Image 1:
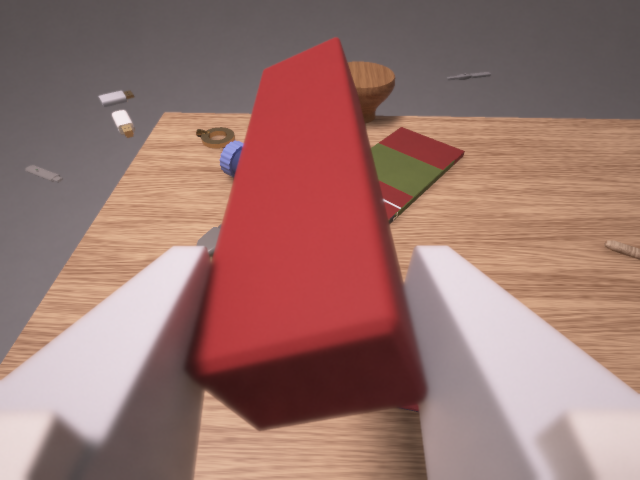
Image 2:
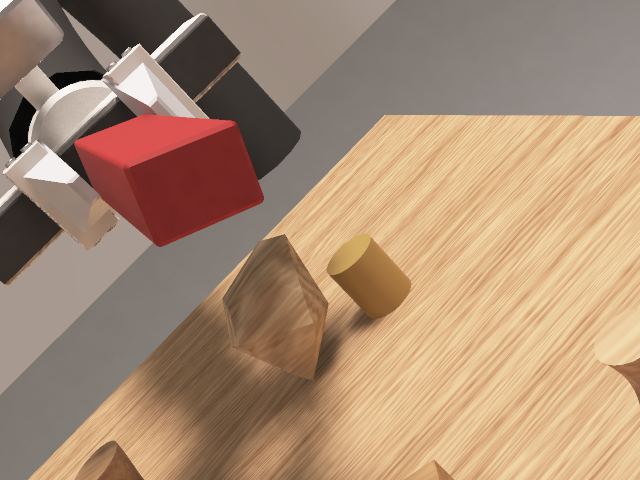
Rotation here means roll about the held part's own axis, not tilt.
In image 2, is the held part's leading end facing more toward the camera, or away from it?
Toward
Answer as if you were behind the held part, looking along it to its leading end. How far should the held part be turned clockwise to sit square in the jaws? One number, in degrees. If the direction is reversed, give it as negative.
+23
